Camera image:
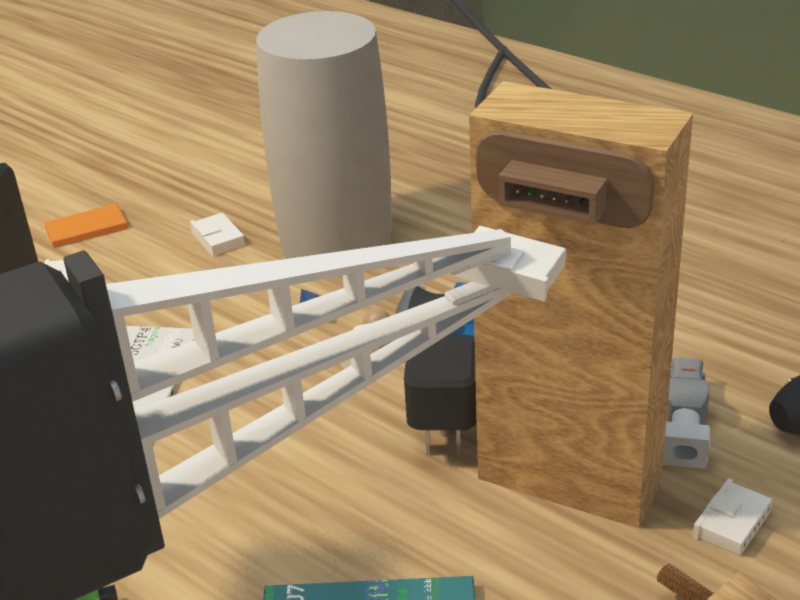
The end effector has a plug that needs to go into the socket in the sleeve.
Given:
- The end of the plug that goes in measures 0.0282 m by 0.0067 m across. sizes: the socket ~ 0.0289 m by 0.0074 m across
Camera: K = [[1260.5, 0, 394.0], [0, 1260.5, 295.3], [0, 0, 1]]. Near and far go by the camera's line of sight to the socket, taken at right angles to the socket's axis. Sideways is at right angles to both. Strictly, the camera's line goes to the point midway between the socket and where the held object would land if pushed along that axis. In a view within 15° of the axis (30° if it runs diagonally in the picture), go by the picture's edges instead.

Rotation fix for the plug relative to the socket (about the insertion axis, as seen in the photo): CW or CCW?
CCW
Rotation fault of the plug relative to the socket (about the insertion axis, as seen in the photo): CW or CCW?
CW
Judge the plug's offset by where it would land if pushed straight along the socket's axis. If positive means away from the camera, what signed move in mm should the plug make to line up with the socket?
+2 mm
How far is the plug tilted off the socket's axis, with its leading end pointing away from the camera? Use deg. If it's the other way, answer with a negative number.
-0.6
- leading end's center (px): (521, 245)
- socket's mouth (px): (546, 199)
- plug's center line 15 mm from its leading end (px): (502, 271)
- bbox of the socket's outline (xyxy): [504, 181, 589, 218]
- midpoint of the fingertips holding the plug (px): (506, 262)
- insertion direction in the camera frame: [0.46, -0.53, 0.71]
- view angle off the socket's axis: 36.8 degrees
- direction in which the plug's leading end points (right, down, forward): [0.46, -0.54, 0.71]
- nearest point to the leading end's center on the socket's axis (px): (511, 243)
